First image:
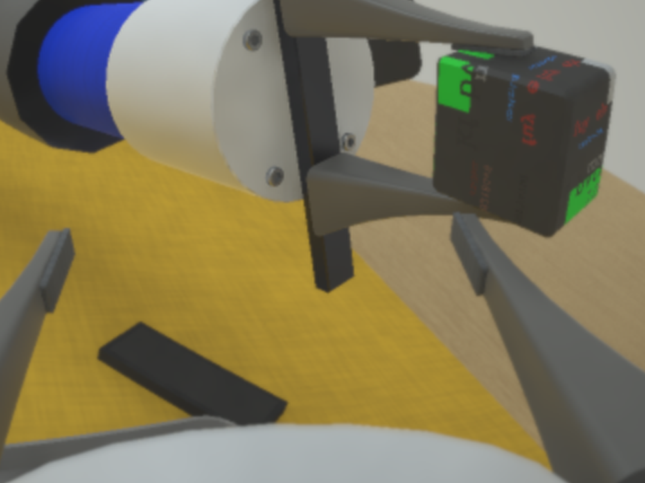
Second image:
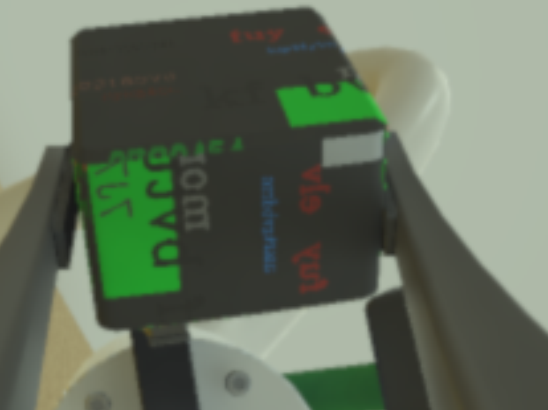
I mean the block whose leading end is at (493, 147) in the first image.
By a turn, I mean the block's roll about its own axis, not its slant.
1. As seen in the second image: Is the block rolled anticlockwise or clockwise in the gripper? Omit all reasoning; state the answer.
anticlockwise
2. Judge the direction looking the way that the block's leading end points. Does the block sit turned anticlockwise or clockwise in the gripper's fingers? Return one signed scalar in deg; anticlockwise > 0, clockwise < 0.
7
